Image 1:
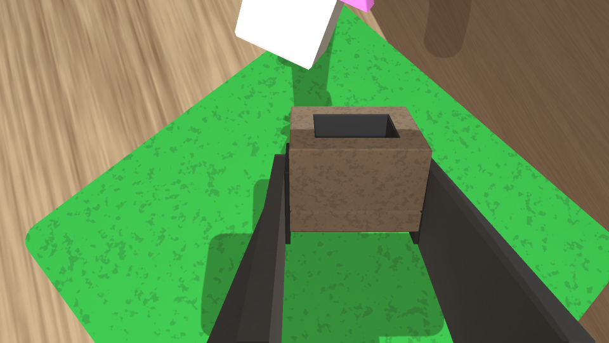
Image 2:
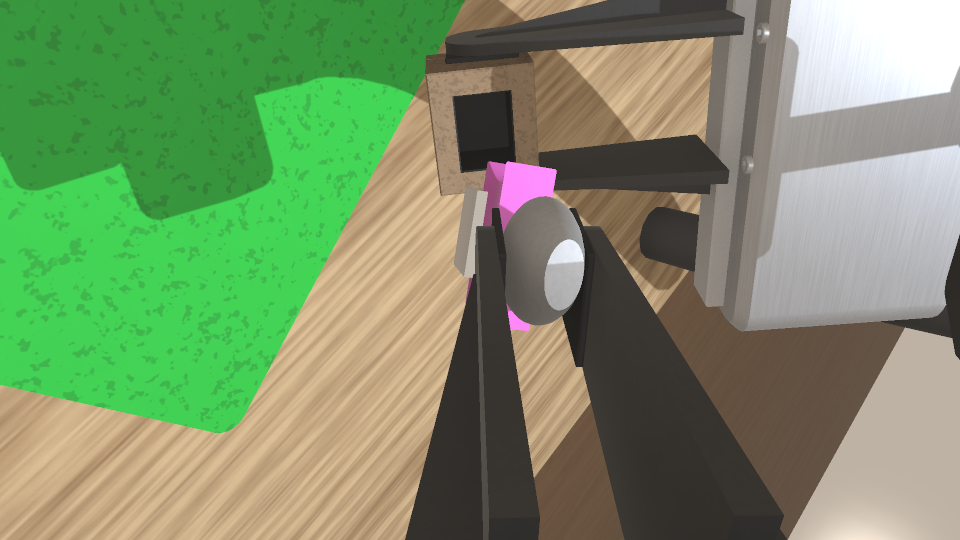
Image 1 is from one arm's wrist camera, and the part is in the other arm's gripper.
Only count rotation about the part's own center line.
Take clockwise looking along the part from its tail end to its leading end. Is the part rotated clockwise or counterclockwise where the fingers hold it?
clockwise
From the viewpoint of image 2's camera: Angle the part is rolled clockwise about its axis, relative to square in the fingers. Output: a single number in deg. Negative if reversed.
9
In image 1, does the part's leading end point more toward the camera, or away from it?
away
